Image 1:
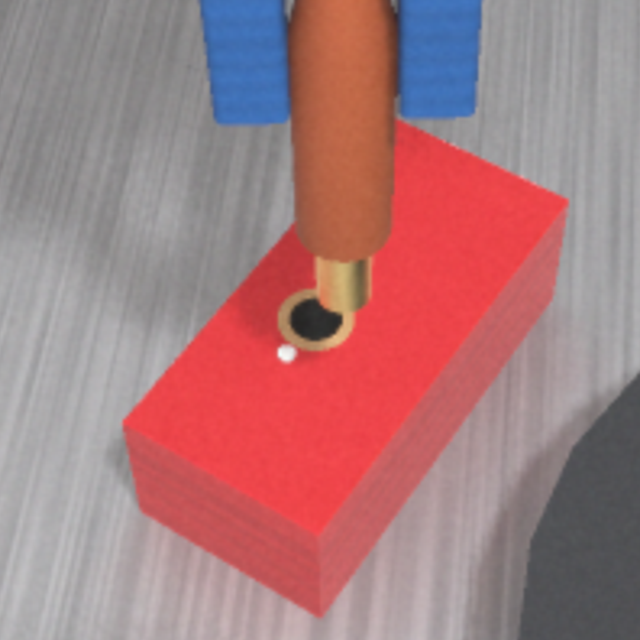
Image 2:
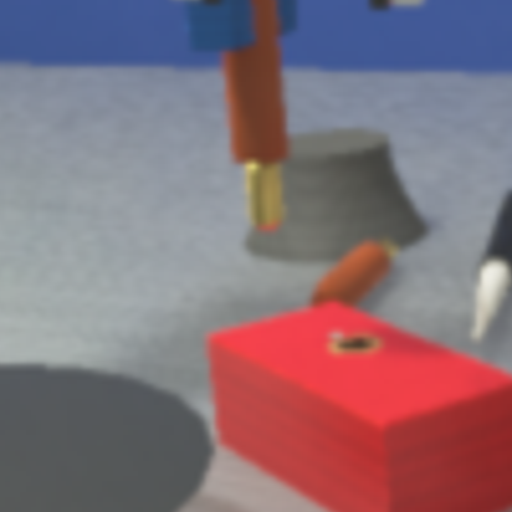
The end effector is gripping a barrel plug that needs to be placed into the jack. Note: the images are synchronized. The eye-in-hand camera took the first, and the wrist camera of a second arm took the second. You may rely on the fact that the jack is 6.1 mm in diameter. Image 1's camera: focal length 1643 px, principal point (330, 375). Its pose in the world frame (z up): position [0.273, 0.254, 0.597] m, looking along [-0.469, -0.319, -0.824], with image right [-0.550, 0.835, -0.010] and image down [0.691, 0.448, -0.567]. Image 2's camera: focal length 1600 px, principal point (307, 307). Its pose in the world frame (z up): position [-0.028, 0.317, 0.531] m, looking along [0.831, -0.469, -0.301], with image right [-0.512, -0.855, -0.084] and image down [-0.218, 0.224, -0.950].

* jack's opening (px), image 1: (315, 319)
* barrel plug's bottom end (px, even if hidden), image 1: (344, 296)
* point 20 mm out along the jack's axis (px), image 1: (312, 203)
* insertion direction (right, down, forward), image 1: [0.01, 0.57, 0.82]
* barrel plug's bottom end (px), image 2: (267, 225)
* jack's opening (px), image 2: (355, 345)
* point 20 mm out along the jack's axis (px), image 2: (346, 225)
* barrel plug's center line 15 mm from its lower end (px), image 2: (258, 133)
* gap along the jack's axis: 20 mm
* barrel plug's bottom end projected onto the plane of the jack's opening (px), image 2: (278, 346)
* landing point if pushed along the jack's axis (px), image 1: (344, 410)
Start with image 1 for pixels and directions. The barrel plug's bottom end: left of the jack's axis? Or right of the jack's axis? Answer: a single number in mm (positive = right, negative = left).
3
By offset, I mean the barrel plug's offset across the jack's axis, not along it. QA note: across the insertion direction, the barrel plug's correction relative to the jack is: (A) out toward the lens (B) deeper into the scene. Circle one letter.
B
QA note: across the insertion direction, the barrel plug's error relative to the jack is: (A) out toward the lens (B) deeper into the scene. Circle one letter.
A
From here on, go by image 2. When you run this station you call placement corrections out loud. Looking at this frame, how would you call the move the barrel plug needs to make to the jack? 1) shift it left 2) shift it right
2
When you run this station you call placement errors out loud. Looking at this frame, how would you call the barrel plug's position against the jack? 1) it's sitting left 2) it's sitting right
1
